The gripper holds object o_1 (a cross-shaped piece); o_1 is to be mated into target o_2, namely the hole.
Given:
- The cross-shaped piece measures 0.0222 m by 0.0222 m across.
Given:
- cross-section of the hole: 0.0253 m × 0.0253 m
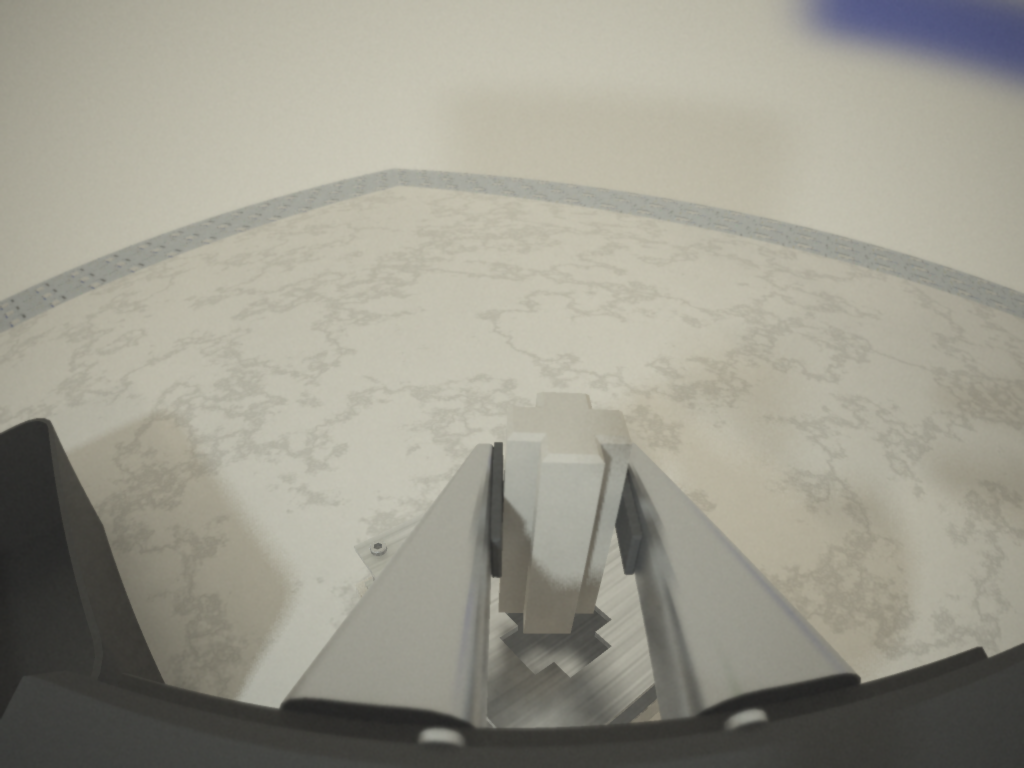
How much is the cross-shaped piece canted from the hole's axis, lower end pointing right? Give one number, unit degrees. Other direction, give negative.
-2
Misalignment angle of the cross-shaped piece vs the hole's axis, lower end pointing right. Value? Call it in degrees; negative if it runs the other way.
-2
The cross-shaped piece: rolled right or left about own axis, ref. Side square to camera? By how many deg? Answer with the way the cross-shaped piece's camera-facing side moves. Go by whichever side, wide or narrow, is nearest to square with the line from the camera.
9° right
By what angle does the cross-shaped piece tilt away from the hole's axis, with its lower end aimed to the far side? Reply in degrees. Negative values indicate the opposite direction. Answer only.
-1
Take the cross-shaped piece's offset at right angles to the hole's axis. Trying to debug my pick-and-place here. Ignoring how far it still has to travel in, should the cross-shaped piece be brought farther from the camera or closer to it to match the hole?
Closer
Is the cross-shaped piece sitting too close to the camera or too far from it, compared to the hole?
Too far
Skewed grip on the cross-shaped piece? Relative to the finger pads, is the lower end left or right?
left
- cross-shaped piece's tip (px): (544, 598)
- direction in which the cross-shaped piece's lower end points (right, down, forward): [-0.05, 0.87, 0.50]
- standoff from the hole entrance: 9.1 mm
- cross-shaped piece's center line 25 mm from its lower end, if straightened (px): (549, 527)
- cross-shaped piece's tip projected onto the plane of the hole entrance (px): (543, 619)
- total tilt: 3°
